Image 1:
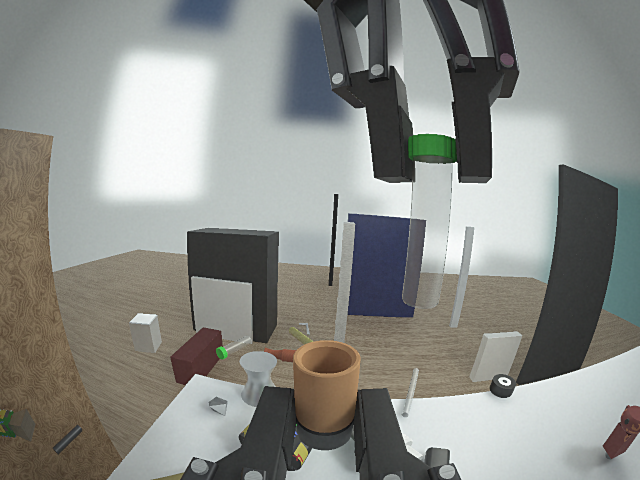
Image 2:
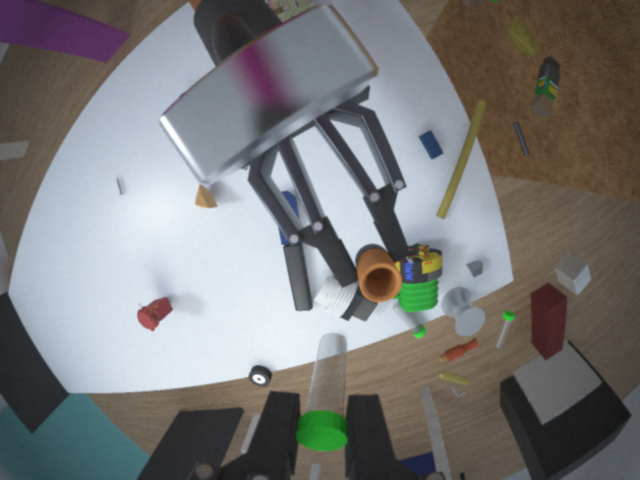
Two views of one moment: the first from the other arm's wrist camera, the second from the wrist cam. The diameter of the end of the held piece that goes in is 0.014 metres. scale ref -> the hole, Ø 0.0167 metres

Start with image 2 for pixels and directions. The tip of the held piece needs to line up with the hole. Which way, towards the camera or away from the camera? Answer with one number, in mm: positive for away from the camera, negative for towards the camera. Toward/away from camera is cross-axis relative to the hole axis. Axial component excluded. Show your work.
Image 2: tip at (333, 342), hole at (381, 283)
Image 1: tip at (419, 302), hole at (326, 356)
Let g be the gap along the axis, d the offset away from image 2's camera, and s the offset to the right in image 2
s ≈ -28.3 mm
In image 2 it looks 19.4 mm out along the axis: 0.43 g + 0.87 d + 0.22 s = 19.4
In image 1 it looks 18.6 mm out along the axis: 0.83 g + 0.52 d + 0.17 s = 18.6
Solving: g = 14.1 mm, d = 22.5 mm
So: -22.5
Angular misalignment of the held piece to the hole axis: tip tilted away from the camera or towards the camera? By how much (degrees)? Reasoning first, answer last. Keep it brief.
If it were straight, the held piece would be seen about 37° from end-on
It's seen about 37° from end-on
Its rear end leans 37 - 37 = 0°
So: 0°
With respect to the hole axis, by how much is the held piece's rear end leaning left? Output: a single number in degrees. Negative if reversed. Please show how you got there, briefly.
Tip at (333, 342)
50 mm back along its center line: (323, 422)
If it were straight, that would be at (329, 423)
The difference has a component of 5.9 px left
At about 2.82 px/mm, that's 5.9 / 2.82 = 2.1 mm
Its rear end leans asin(2.1 / 50) = 2° that way, so its tip points right
So: 2
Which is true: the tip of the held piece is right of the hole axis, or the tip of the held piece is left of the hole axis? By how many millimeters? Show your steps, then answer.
Tip at (333, 342), hole at (381, 283)
Gap along the axis ≈ 14.1 mm
Pushed straight in, it lands at (333, 327)
Its miss has a component of 53.4 px left
Scale that way ≈ 1.89 px/mm
Offset = 53.4 / 1.89 = 28.3 mm
So: 28.3 mm left
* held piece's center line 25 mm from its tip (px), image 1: (428, 233)
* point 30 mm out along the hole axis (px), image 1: (328, 267)
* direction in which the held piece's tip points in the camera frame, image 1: [-0.03, 0.98, 0.19]
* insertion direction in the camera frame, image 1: [0.00, 0.99, 0.17]
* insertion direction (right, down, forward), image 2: [0.08, -0.28, 0.96]
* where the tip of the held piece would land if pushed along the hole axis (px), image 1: (415, 335)
